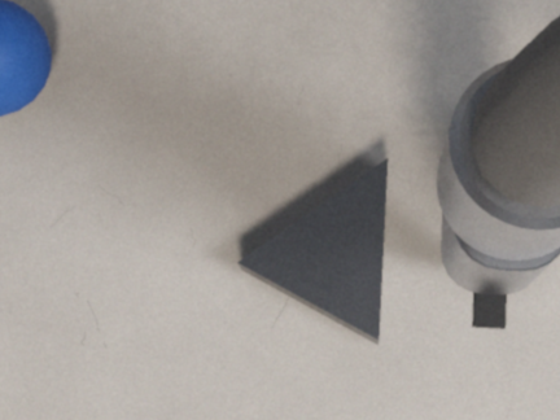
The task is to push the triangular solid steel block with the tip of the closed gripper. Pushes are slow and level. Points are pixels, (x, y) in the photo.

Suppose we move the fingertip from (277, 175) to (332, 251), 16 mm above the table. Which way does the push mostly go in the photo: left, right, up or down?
down

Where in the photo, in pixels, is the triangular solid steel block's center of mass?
(335, 256)

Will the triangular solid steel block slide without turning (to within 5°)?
Yes
